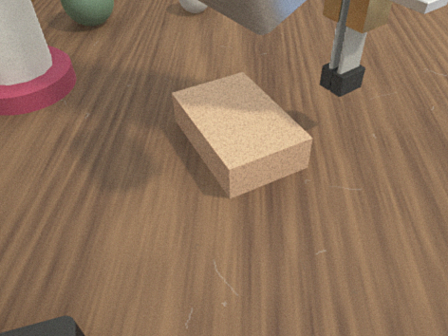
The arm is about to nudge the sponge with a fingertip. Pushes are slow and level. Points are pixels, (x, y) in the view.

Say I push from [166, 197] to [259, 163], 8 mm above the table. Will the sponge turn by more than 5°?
Yes
